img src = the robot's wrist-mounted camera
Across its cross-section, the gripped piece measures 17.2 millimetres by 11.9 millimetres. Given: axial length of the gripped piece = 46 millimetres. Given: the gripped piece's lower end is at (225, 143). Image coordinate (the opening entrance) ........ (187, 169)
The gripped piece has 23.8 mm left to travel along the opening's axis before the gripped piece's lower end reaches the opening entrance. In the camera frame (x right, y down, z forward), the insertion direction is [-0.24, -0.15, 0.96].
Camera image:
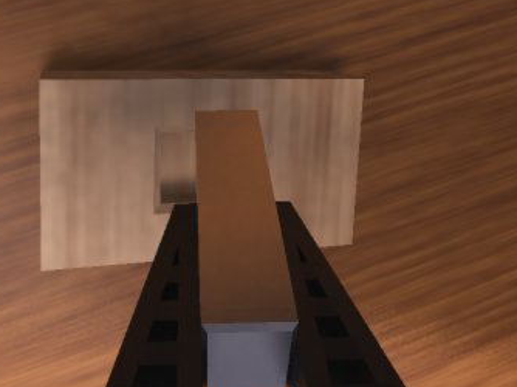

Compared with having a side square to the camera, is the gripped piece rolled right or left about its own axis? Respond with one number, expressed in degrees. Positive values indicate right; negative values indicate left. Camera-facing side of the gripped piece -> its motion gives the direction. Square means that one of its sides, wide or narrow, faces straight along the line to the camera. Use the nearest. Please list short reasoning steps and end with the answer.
Across its tip, its midline runs from (199, 143) to (251, 142)
Square to the camera, that would run from (199, 145) to (251, 140)
So it's rolled about 6° right
Answer: 6
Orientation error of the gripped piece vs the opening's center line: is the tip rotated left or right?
right
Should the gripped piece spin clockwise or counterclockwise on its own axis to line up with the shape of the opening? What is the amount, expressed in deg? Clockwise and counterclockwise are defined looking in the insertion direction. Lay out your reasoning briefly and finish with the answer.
Across its tip, its midline runs from (199, 143) to (251, 142)
Matched to the opening, that would run from (199, 141) to (250, 144)
So it's rolled about 5° counterclockwise
Answer: clockwise, 5°
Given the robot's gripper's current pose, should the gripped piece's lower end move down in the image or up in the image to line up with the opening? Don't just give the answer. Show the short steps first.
Tip at (225, 143), opening at (187, 169)
Gap along the axis ≈ 23.8 mm
Pushed straight in, it lands at (197, 118)
Its miss has a component of 50.8 px up in the image
Scale that way ≈ 4.0 px/mm
Offset = 50.8 / 4.0 = 12.7 mm
Answer: down
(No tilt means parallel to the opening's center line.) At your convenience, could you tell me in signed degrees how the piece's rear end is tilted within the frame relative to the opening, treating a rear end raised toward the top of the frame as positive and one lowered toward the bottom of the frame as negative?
-24°
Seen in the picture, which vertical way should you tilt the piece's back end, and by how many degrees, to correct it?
Up, 24°
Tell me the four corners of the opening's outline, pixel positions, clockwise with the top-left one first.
(162, 134), (213, 132), (211, 203), (161, 206)
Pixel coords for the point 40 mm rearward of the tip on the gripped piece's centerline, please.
(243, 324)
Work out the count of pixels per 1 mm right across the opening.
4.0
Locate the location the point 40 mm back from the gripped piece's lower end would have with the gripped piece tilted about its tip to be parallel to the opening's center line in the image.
(312, 220)
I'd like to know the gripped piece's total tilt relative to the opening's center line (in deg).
26°
